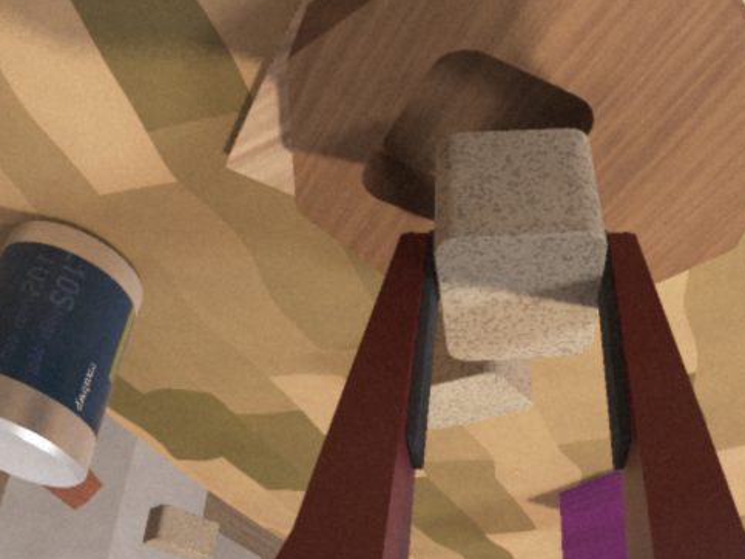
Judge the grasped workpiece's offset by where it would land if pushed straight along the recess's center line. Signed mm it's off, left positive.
-7.7 mm
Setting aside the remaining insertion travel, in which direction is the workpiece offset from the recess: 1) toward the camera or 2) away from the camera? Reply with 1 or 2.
2
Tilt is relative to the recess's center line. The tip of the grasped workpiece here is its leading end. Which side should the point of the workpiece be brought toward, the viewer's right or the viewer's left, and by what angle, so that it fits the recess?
The viewer's right, 2.5°
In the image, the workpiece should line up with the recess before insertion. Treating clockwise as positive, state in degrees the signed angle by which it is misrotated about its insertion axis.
-31.2°
